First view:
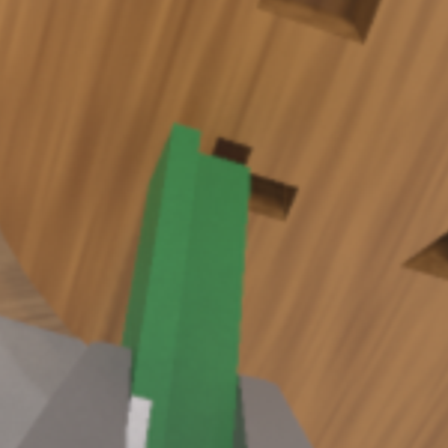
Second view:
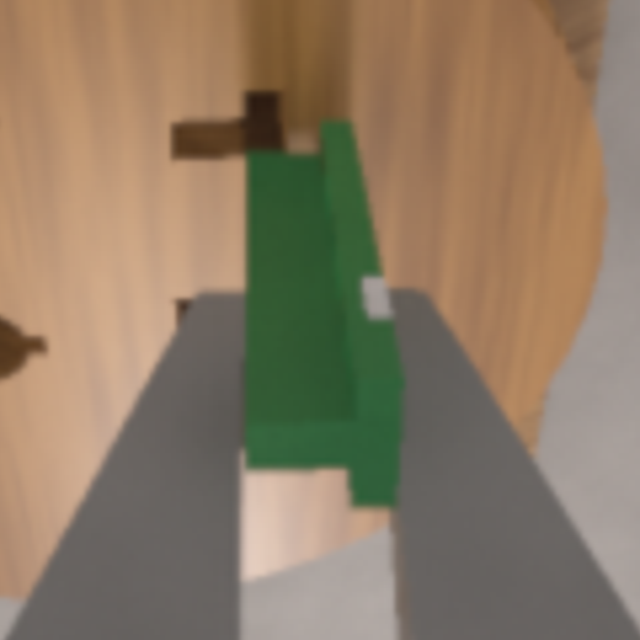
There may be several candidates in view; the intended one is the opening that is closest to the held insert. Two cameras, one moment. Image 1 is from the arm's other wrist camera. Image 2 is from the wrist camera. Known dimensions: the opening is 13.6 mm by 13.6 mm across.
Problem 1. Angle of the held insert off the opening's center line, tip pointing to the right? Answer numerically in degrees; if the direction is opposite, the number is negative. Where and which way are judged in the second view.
2
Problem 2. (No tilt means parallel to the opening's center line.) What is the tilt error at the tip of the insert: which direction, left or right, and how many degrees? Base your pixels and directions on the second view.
Right, 2°
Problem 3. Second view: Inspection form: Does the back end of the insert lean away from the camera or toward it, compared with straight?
The back end leans 19° toward the camera.
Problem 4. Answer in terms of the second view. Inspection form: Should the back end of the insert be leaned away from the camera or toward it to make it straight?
The back end should be leaned 19° away from the camera.
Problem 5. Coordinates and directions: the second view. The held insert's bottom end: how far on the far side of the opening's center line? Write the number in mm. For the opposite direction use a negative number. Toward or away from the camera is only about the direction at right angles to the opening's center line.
3.6
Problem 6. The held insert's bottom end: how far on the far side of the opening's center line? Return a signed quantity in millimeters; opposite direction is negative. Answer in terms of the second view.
3.6
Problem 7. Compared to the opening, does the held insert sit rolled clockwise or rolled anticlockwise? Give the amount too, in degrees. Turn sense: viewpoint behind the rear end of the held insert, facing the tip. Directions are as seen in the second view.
Clockwise, 2°
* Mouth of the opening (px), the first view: (248,191)
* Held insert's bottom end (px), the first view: (203,166)
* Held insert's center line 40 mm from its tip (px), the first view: (173,425)
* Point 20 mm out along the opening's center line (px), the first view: (250,265)
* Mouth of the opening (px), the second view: (229,138)
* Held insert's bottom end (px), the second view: (298,170)
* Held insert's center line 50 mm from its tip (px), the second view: (318,387)
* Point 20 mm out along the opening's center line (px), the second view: (240,259)
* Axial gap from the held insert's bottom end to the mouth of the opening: 2.7 mm
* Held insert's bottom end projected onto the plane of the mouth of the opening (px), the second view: (296,155)
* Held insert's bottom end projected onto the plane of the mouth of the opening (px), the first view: (203,157)
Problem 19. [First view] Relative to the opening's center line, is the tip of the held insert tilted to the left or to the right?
Right
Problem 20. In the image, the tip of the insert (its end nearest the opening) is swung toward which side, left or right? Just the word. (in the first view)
right
